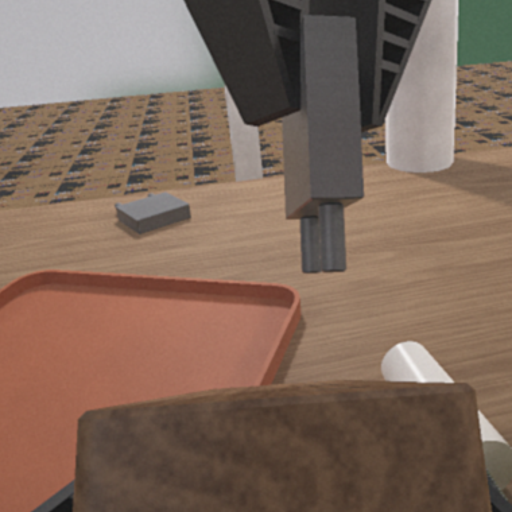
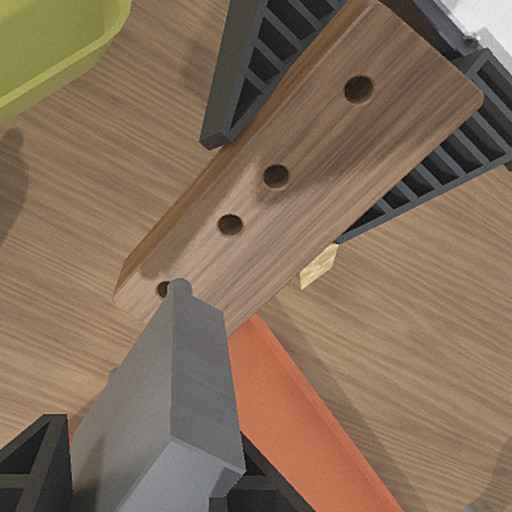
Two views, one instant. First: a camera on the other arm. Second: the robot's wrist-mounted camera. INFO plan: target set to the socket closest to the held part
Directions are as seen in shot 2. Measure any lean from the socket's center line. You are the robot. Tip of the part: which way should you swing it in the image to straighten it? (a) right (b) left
a
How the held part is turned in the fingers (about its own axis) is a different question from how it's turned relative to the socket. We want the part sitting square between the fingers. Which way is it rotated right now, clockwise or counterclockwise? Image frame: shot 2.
Right now it's rotated clockwise, by 31°.
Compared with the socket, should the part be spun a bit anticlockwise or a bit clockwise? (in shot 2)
clockwise
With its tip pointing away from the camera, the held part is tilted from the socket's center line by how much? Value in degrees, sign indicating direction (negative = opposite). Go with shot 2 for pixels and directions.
+9
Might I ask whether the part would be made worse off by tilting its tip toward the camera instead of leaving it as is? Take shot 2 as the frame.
No
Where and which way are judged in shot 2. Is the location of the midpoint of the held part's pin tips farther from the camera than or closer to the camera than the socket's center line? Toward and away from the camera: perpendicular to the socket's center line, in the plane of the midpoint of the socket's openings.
Farther
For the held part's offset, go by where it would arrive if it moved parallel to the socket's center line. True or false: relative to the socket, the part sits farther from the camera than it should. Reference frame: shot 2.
True
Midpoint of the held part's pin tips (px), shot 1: (322, 272)
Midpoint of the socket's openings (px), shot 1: (308, 383)
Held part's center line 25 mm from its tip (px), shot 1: (317, 169)
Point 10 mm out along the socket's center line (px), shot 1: (305, 335)
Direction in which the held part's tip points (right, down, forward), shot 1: [0.04, 0.99, -0.10]
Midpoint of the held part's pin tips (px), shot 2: (149, 333)
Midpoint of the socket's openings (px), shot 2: (197, 260)
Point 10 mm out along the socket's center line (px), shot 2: (195, 282)
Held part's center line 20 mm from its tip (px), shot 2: (143, 390)
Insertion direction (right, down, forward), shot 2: [0.10, -0.46, 0.88]
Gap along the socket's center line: 24.9 mm
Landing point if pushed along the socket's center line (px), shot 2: (162, 270)
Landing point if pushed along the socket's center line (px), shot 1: (329, 381)
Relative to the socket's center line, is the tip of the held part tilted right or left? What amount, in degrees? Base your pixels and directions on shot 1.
1 degree left
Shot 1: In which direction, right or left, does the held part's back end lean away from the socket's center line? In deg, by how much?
1 degree right
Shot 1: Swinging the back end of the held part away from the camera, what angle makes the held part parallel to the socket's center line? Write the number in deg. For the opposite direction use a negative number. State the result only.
+10
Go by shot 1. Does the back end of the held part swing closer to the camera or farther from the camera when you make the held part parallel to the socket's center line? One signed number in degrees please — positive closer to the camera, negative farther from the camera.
-10
